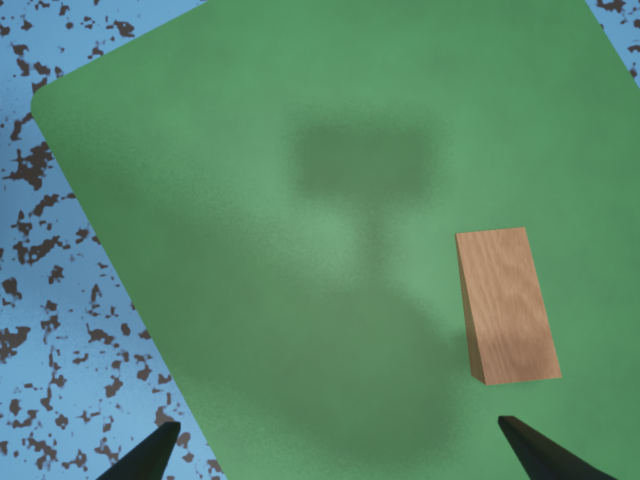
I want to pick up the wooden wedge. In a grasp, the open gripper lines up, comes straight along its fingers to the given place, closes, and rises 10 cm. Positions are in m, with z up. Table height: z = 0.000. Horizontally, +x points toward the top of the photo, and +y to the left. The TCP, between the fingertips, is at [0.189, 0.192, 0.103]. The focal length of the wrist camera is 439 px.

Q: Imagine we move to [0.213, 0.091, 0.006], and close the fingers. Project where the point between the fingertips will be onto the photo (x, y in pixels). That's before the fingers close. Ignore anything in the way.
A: [505, 319]

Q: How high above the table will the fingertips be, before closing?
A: 0.006 m

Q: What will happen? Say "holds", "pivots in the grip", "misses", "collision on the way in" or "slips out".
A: holds

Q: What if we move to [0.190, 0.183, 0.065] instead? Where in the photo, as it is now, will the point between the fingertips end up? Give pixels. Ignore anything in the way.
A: [355, 387]

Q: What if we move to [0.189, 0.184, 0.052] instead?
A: [350, 384]

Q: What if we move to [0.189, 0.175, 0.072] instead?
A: [377, 397]

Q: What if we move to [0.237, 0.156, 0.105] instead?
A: [445, 280]

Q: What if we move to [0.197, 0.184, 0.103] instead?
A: [363, 398]

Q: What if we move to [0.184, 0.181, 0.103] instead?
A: [374, 435]

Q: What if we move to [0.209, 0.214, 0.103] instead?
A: [277, 361]

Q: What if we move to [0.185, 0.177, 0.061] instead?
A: [368, 397]
